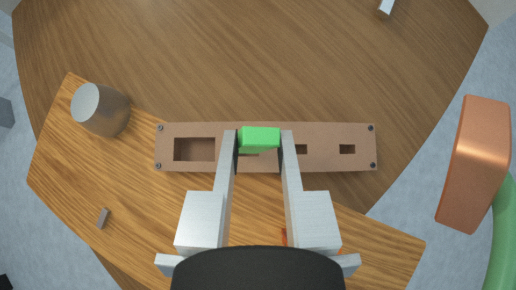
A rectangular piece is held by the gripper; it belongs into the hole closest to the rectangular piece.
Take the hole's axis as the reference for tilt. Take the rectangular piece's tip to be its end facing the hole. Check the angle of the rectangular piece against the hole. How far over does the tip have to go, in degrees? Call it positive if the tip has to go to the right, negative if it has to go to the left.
+12°
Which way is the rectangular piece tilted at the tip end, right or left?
Left
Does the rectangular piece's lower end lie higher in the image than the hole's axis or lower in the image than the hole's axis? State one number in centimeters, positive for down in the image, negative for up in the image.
0.00
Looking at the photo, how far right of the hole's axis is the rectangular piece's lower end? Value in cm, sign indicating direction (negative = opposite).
-0.06
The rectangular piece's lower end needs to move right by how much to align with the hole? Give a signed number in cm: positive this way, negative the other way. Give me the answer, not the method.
+0.06
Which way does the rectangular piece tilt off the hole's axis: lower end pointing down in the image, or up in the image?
up
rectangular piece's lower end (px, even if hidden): x=243, y=146
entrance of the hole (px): x=245, y=149
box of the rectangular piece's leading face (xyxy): [231, 141, 255, 152]
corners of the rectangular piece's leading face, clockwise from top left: x=232, y=141, x=255, y=141, x=255, y=152, x=231, y=152
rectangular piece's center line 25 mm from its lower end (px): x=248, y=144
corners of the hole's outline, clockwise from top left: x=232, y=142, x=258, y=142, x=258, y=156, x=232, y=156
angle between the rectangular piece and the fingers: 45 deg
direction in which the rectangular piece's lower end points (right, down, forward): [-0.21, 0.10, 0.97]
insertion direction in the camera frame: [0.00, 0.13, 0.99]
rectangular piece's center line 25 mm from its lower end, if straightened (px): x=241, y=143
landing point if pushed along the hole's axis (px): x=244, y=149
